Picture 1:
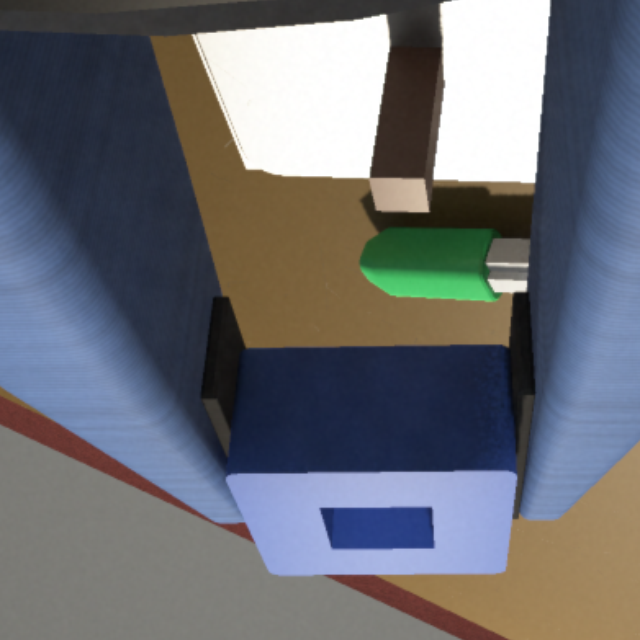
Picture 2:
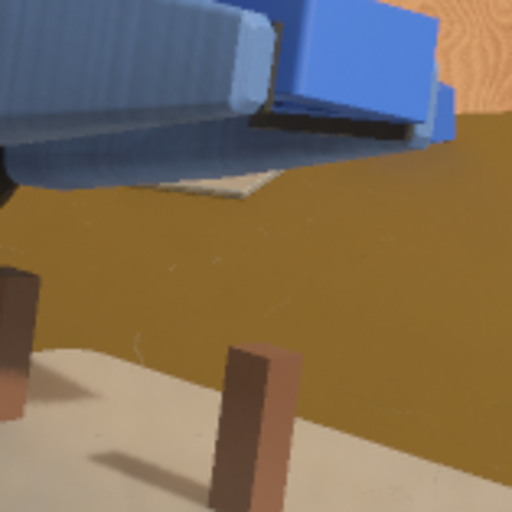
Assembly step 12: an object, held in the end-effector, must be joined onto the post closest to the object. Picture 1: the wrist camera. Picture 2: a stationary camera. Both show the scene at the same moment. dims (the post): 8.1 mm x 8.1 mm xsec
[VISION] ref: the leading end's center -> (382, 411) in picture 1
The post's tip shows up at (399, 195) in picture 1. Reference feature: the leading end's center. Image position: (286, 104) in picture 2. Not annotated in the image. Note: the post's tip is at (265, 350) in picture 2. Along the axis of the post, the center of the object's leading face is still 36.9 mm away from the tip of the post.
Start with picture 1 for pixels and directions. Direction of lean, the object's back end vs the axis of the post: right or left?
Right

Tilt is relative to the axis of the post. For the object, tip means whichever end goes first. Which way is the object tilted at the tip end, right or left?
Left

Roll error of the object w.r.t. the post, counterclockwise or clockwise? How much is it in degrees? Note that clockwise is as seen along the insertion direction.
Clockwise, 4°

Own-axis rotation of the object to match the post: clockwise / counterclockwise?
Counterclockwise

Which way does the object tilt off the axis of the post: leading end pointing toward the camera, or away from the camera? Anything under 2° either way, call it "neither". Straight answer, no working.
Away

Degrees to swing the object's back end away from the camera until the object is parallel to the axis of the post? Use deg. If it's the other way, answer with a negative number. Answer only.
6

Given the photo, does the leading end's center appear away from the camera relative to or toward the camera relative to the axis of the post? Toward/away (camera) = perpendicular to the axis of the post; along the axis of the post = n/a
Toward

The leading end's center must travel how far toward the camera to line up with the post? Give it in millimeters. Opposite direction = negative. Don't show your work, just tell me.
-4.5
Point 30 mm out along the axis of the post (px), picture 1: (374, 376)
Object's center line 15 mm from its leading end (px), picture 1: (379, 519)
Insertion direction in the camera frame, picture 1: [0.11, -0.91, 0.41]
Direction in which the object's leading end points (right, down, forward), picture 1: [0.00, -0.87, 0.50]
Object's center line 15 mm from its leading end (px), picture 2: (299, 8)
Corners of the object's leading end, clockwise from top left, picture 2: (142, 84), (298, 96), (430, 124), (276, 112)
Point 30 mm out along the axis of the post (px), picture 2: (291, 153)
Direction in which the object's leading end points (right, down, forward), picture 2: [-0.13, 0.99, -0.10]
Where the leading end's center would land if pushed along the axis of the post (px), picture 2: (255, 342)
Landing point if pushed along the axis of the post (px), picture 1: (413, 178)

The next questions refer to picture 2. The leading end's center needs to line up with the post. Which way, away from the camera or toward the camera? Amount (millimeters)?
Toward, 4.5 mm
